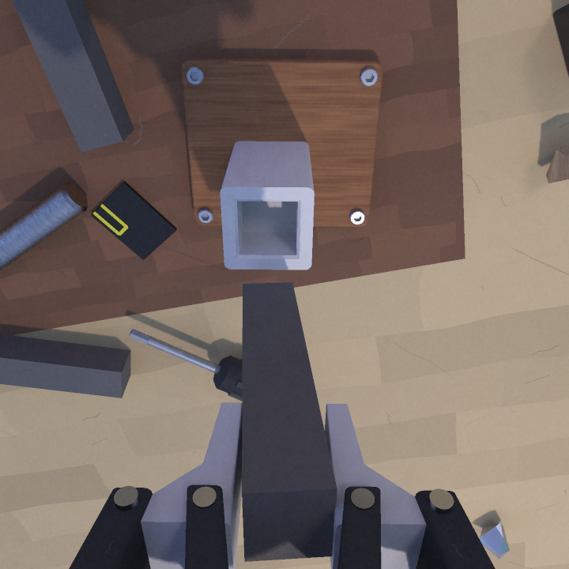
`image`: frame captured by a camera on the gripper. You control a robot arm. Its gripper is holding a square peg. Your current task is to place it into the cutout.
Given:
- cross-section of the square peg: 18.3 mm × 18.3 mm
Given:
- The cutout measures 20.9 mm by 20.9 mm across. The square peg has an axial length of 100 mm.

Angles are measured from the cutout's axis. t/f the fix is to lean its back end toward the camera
false

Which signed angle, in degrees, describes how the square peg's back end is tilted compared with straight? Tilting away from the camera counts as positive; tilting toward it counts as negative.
-8°

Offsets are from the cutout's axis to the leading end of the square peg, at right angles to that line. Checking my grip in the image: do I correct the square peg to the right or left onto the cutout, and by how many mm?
Left, 1.9 mm

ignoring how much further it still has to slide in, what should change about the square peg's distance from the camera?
make it closer

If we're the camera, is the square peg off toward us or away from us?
away from us

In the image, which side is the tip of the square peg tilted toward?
Left

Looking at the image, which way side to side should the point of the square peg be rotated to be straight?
Right
